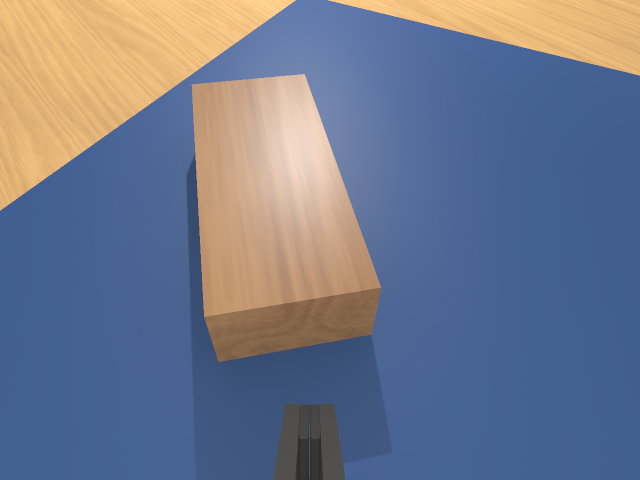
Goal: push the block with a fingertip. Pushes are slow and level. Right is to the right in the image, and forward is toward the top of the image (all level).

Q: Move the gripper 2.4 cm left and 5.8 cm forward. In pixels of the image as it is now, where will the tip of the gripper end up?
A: (243, 259)

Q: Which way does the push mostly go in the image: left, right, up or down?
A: up

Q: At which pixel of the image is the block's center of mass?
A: (269, 192)

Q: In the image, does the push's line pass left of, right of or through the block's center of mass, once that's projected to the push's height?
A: Left of it

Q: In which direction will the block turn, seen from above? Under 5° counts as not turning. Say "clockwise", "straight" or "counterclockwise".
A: clockwise
